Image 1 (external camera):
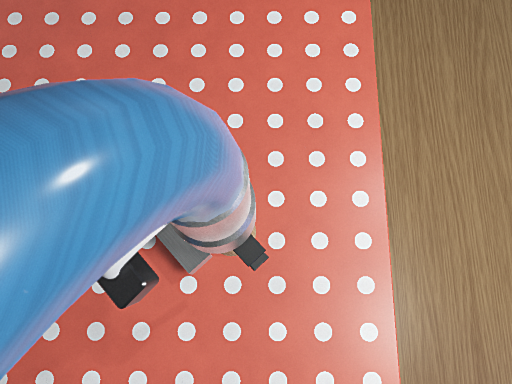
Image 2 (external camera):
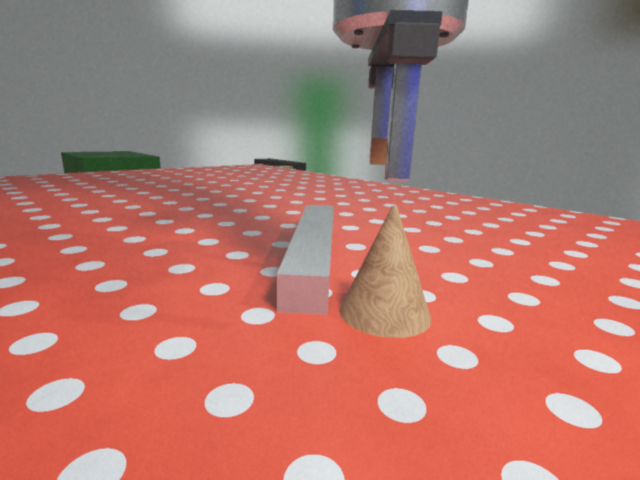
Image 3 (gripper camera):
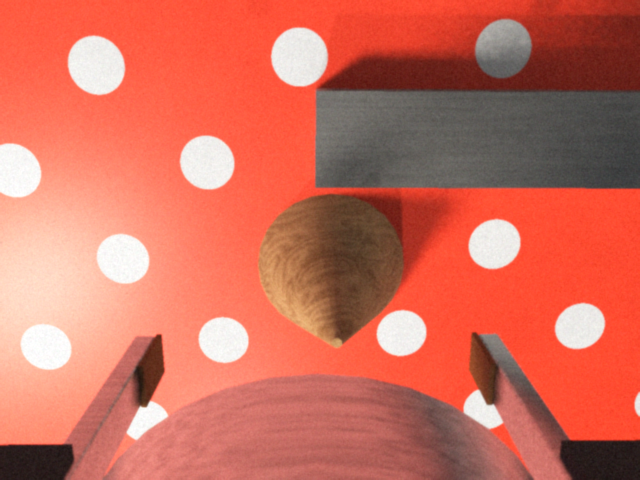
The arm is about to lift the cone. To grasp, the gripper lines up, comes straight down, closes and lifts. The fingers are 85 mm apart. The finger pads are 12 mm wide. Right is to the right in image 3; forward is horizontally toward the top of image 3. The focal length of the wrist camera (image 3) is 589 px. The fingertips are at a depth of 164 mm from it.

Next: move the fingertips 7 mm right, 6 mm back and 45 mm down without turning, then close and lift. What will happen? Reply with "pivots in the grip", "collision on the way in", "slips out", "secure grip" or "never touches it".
secure grip

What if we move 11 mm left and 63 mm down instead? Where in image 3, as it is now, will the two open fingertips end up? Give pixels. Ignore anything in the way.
(175, 276) and (399, 275)

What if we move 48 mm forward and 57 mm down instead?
(194, 151) and (438, 150)
